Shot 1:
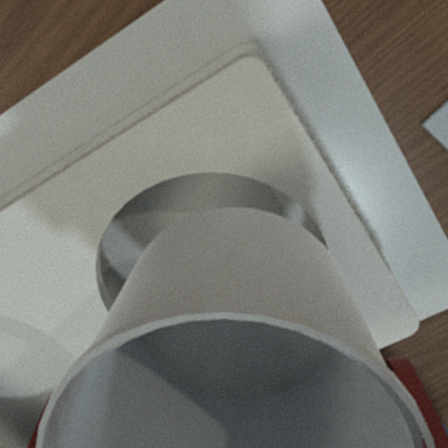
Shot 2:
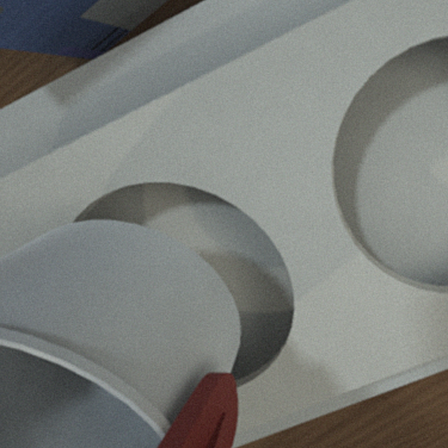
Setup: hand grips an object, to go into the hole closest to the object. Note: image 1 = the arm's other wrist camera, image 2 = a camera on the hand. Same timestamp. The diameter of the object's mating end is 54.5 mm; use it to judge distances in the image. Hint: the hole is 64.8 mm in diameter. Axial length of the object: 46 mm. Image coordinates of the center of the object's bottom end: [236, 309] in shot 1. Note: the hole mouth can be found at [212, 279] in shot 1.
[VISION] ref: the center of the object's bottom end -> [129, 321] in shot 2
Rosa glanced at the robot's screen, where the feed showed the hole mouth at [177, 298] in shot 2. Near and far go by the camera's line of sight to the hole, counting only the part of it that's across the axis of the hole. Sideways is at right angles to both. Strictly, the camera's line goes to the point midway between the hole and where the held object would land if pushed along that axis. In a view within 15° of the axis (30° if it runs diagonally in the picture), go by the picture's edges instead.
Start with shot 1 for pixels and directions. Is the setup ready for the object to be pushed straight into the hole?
No. Swing the object's back end 2.7 deg right and 6.5 deg away from the camera, pivoting on its leading end. Shift the object 6.2 mm left. Then slide it straight in.
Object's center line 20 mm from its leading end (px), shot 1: [234, 367]
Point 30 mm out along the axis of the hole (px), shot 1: [209, 366]
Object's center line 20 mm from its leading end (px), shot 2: [85, 375]
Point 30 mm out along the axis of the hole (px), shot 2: [117, 357]
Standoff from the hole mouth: 13.2 mm
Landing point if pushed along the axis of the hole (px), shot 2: [154, 298]
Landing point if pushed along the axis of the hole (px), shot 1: [234, 276]
